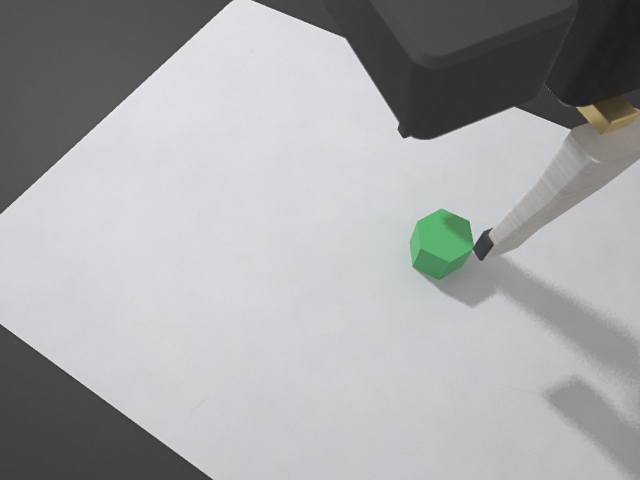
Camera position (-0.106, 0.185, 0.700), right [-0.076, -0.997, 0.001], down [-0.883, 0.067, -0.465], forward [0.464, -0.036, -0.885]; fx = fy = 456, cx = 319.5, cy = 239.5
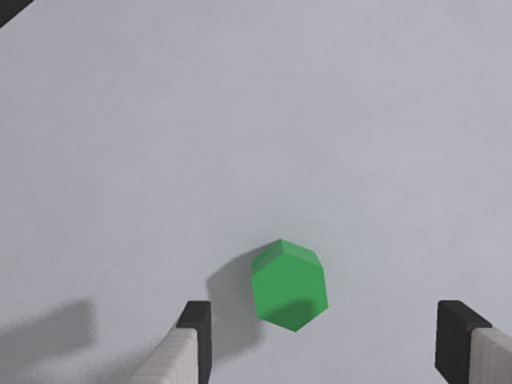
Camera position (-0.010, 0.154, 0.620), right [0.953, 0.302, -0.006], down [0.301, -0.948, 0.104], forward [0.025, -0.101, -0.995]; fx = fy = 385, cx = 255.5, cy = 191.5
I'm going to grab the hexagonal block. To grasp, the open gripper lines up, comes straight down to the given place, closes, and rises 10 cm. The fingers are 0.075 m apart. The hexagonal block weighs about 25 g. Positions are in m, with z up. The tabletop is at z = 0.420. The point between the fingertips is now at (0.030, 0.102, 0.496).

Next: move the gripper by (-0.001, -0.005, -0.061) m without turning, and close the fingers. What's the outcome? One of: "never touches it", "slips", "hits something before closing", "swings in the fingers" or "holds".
holds

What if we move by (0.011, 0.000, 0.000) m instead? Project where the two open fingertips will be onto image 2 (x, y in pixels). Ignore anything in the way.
(243, 344) and (466, 343)

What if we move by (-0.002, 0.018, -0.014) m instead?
(225, 268) and (429, 268)
